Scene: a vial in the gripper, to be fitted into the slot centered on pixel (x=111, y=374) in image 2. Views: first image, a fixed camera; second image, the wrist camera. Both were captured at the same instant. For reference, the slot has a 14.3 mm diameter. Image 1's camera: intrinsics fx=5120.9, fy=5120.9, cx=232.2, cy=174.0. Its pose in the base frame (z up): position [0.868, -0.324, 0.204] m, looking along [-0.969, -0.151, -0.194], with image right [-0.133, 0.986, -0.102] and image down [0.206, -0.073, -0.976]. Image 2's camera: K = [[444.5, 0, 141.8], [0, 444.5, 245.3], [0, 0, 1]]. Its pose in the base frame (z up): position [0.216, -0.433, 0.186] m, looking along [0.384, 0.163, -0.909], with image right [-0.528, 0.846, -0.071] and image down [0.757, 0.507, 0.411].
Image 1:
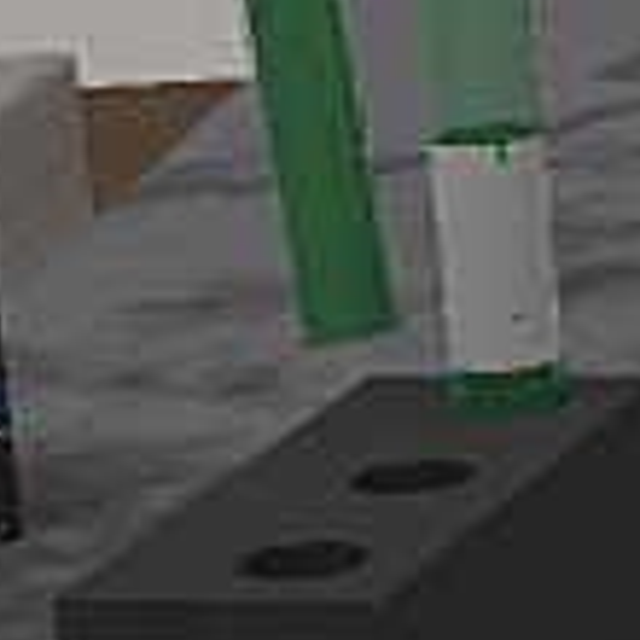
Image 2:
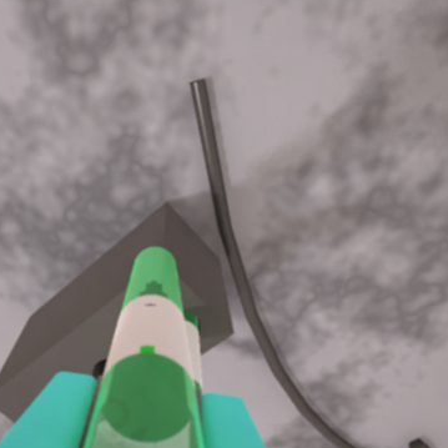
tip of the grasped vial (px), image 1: (352, 341)
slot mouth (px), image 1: (412, 477)
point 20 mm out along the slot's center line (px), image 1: (394, 302)
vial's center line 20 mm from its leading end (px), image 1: (322, 178)
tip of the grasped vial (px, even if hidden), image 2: (155, 266)
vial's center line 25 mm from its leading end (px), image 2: (153, 288)
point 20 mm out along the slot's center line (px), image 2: (103, 416)
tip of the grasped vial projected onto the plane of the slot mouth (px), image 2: (155, 260)
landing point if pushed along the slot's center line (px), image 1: (355, 378)
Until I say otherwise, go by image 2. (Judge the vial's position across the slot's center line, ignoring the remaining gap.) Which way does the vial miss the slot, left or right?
right
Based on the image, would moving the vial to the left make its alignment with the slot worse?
No
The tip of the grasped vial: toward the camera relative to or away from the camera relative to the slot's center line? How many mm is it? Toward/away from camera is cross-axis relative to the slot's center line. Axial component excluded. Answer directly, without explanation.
48.8 mm toward
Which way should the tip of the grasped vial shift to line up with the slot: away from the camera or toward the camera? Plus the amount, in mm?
48.8 mm away
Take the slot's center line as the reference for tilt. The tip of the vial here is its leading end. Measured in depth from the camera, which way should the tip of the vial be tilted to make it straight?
Toward the camera
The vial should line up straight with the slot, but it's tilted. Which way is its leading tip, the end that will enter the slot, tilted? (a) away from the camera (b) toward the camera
a
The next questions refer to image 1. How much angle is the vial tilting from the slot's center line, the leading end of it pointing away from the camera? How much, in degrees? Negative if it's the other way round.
-13.7
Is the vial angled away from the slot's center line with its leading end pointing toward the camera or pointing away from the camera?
toward
